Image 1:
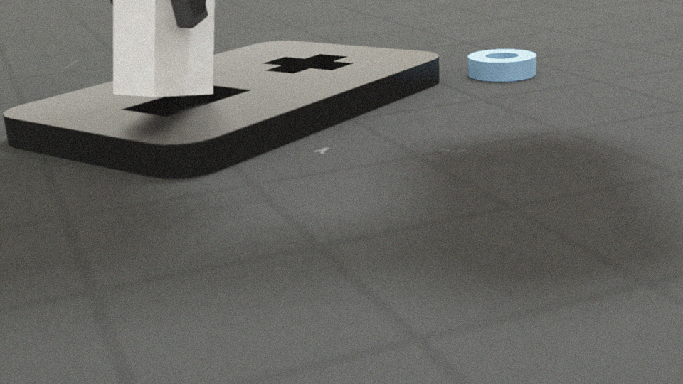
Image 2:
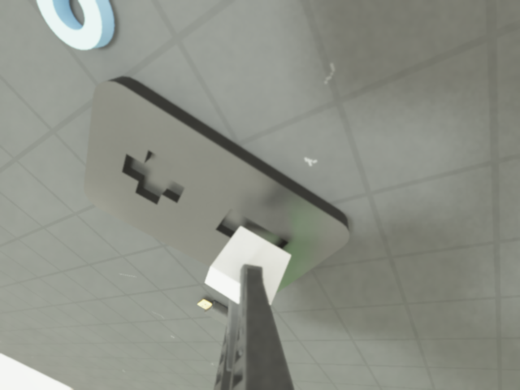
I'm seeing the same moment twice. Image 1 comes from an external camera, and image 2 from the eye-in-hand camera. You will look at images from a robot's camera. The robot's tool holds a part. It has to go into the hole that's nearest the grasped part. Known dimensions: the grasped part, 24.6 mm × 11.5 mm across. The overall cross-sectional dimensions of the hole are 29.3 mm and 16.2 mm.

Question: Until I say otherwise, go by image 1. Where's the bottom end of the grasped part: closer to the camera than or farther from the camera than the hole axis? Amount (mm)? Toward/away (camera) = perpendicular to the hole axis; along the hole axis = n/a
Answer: closer, 3.6 mm
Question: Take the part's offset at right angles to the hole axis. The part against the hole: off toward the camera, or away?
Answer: toward the camera
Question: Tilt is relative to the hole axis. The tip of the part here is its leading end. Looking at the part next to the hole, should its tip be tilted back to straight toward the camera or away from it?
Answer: Its tip should be tilted back away from the camera.
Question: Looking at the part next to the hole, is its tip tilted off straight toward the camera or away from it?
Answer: Its tip is tilted off toward the camera.
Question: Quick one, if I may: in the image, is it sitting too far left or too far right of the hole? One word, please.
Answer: left
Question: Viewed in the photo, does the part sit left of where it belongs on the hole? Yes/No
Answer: Yes
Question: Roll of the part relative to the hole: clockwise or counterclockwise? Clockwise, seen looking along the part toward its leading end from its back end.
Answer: counterclockwise
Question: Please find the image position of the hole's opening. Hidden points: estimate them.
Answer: (187,99)
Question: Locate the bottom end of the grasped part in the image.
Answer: (165,94)
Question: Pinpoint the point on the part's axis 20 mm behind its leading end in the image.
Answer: (165,10)
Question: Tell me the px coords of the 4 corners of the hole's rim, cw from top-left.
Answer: (120,109), (206,84), (252,90), (167,116)
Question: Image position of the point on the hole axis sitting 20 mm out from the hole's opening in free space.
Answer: (179,18)
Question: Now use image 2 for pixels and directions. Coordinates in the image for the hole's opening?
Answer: (251,235)
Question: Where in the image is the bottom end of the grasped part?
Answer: (261,248)
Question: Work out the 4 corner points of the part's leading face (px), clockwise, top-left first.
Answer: (240,226), (290,255), (280,269), (233,242)
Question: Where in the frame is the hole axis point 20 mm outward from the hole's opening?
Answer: (239,274)
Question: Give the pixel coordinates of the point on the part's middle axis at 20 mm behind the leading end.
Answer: (241,284)
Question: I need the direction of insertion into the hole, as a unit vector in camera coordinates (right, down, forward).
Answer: [0.20, -0.59, 0.78]
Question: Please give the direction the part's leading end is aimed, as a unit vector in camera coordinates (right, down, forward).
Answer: [0.38, -0.50, 0.78]
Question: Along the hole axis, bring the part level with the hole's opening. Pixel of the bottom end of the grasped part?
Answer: (262,243)
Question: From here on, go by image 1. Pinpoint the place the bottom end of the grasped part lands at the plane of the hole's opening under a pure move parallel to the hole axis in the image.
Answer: (166,104)
